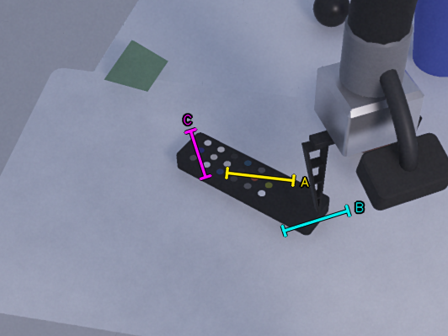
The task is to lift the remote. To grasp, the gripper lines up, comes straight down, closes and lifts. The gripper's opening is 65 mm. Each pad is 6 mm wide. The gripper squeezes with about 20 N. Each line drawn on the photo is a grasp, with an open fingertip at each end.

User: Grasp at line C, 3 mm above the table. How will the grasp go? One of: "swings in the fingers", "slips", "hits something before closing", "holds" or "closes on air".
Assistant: hits something before closing
